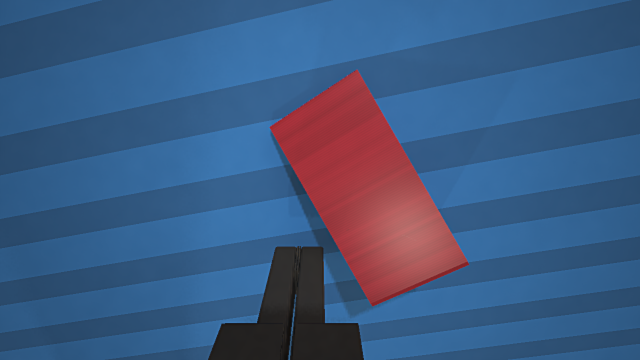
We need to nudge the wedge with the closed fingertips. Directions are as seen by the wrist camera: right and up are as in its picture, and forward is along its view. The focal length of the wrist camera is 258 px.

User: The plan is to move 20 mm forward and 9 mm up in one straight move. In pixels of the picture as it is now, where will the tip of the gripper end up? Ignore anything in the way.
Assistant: (302, 231)

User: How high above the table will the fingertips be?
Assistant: -10 mm

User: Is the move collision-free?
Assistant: No

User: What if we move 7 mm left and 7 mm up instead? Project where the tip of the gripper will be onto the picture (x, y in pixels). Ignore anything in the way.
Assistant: (285, 243)

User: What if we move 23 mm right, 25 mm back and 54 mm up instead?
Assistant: (351, 139)

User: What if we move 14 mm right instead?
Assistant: (327, 257)
